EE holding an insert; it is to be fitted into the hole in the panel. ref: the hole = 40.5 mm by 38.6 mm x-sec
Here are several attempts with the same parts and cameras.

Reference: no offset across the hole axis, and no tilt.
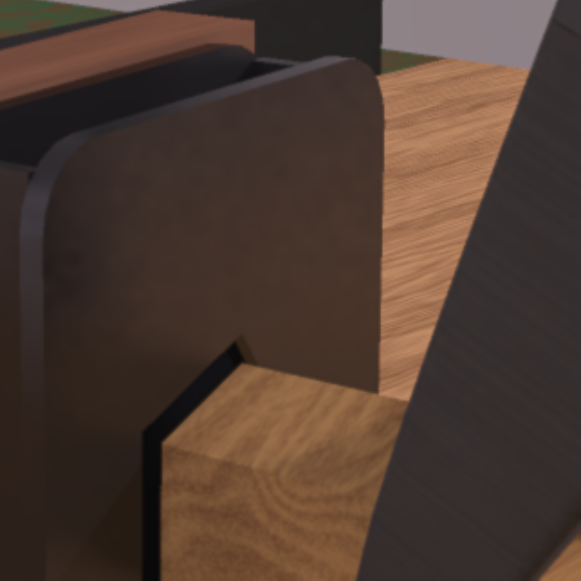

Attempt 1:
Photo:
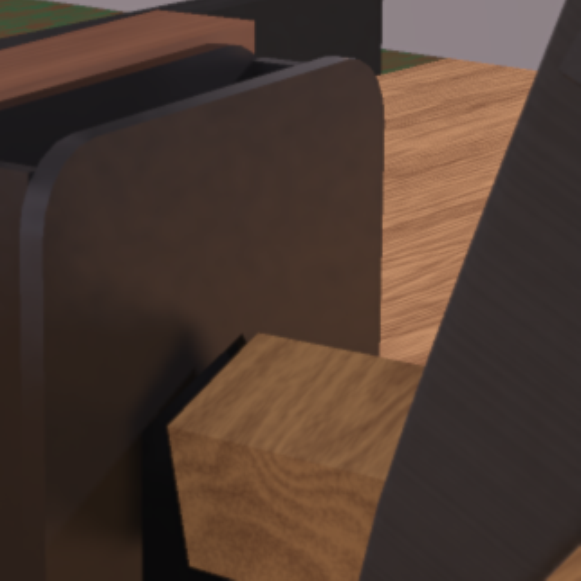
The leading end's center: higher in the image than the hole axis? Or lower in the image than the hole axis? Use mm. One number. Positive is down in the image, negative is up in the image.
-5
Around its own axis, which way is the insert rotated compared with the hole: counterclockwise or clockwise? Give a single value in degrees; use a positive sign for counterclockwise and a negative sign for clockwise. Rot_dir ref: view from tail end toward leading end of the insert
7.5
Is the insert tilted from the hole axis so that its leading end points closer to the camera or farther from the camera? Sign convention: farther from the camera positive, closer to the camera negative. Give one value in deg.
9.8
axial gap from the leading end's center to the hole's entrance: 6 mm

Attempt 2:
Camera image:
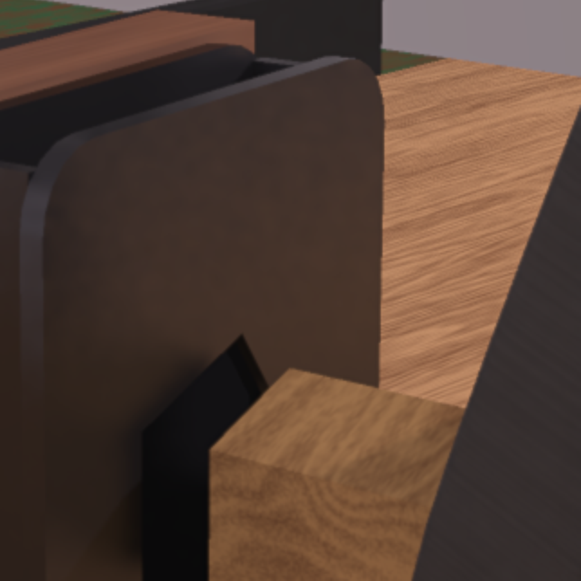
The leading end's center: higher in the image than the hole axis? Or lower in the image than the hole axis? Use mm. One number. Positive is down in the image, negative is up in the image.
-1
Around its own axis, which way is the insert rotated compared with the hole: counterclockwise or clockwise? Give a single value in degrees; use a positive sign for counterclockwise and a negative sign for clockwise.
0.0
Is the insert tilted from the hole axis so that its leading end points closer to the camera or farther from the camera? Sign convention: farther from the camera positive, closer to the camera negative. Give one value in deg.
0.0
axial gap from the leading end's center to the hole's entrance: 7 mm

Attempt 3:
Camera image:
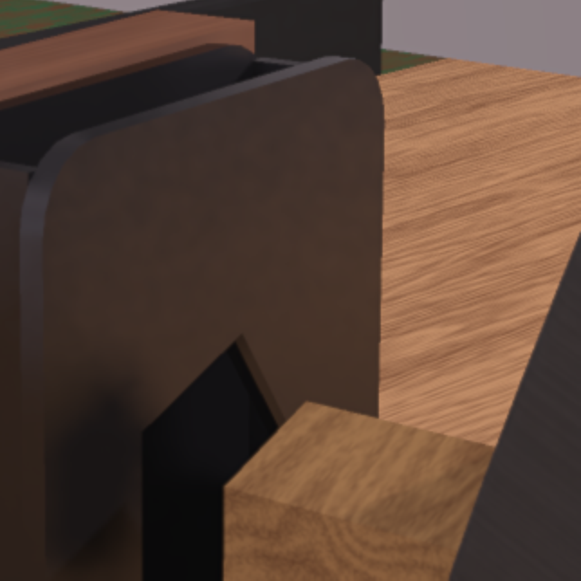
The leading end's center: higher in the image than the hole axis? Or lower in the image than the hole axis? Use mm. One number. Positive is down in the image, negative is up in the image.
4
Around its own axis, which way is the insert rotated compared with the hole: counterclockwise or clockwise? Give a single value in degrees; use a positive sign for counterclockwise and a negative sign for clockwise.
0.0
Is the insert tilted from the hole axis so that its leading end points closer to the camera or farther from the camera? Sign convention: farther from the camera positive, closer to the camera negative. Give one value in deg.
-0.3
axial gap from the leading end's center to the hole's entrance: 15 mm

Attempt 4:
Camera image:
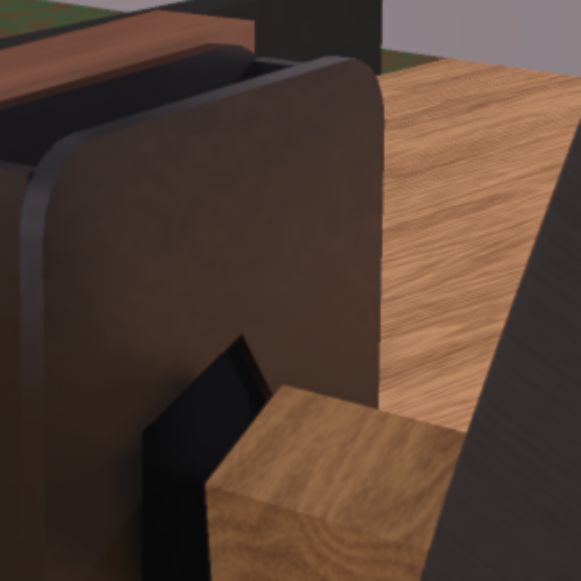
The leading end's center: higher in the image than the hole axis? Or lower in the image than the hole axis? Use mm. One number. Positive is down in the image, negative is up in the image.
1
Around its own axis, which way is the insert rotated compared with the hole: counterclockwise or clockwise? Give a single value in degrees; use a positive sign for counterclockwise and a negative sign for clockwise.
8.4
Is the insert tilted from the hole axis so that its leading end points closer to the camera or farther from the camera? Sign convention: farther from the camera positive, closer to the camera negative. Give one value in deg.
-0.6
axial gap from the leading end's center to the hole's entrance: 7 mm

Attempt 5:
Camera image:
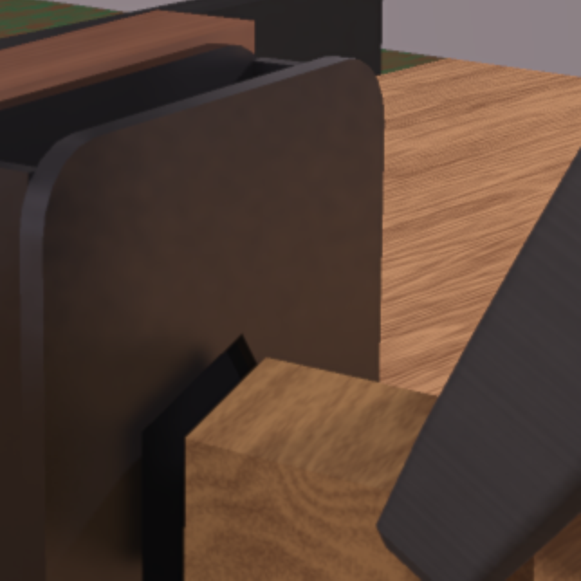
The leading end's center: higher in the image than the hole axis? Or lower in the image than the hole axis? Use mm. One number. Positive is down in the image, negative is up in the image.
-2
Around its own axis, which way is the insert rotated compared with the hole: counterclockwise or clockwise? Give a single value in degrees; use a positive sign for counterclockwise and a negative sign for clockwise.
0.0
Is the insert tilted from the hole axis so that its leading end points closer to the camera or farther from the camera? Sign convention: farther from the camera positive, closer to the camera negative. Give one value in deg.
0.0
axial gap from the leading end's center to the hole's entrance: 5 mm

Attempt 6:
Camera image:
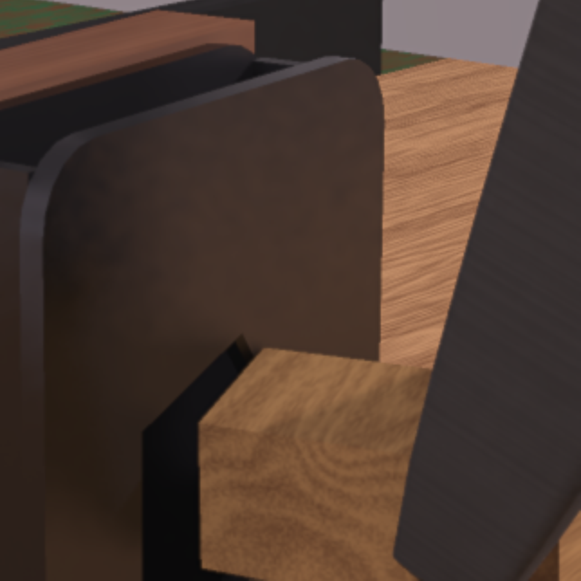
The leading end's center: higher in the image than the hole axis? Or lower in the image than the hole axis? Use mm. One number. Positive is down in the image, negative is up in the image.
-3
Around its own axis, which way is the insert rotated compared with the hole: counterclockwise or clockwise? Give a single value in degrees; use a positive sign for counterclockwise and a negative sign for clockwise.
-2.8
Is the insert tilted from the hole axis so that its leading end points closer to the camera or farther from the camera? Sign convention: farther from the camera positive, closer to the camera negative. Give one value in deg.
-3.8
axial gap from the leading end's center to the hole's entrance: 2 mm

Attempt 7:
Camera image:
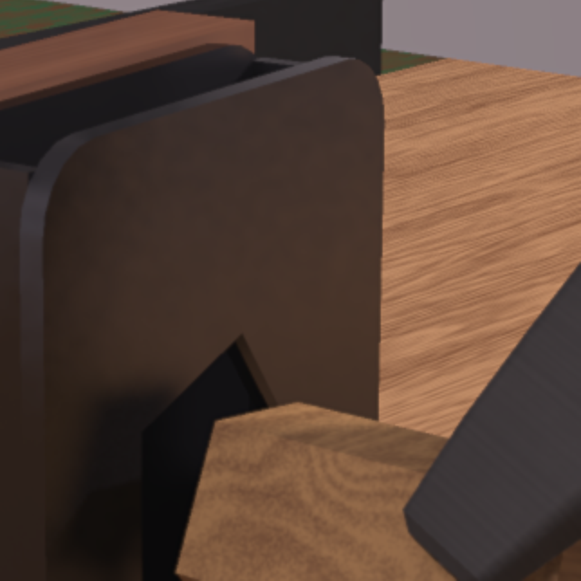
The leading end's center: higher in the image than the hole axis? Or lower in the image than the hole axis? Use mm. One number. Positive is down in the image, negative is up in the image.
3
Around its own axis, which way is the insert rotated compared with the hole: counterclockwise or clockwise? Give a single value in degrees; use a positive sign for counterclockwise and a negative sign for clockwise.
-26.1
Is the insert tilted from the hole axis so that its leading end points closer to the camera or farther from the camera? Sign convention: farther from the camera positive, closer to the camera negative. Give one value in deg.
0.0
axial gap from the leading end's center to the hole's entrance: 10 mm
